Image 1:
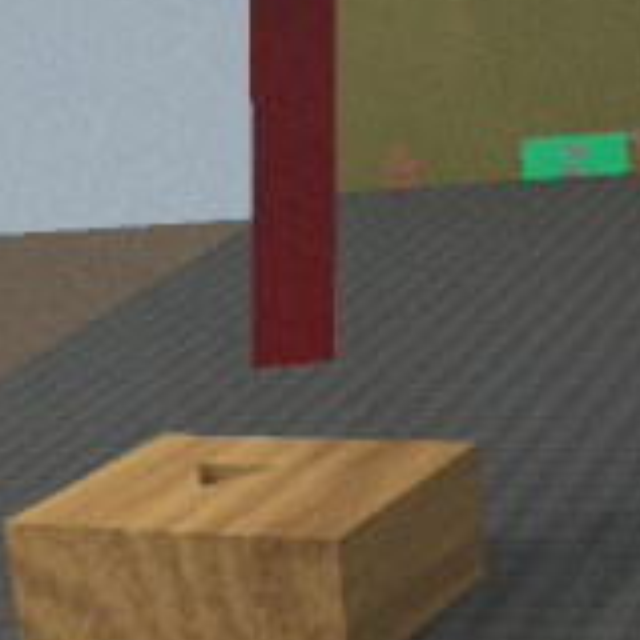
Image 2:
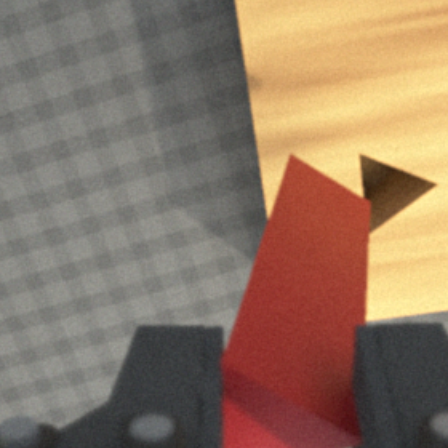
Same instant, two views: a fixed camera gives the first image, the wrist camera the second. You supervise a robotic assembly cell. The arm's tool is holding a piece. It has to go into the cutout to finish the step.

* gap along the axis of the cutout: 23 mm

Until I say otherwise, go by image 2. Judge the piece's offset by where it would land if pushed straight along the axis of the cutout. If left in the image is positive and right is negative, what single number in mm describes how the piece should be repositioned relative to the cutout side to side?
-17 mm

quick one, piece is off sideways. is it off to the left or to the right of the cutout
to the left

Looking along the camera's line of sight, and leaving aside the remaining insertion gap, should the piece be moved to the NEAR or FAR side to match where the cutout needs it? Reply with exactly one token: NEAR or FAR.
FAR

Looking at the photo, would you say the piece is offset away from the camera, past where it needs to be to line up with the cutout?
No
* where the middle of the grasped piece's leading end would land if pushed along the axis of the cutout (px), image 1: [291, 452]
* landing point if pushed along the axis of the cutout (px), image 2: [312, 170]

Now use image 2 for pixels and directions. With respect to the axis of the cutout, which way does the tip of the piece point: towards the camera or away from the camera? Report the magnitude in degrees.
3.4° away

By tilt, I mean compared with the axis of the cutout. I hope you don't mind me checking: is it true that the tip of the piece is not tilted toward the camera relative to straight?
Yes

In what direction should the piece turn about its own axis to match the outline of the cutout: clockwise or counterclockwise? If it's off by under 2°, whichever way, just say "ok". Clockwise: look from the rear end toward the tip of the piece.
counterclockwise

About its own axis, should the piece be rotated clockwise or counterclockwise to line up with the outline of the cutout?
counterclockwise

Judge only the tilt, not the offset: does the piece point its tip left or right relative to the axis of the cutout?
right

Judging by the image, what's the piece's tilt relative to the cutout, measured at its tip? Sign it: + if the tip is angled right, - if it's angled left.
5.1°
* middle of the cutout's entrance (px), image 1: [225, 472]
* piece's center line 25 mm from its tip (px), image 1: [282, 256]
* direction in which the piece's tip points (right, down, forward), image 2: [0.15, -0.48, 0.86]
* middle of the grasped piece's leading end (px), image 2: [316, 200]
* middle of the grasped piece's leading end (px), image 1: [282, 361]
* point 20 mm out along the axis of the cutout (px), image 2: [397, 218]
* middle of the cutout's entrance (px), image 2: [388, 191]
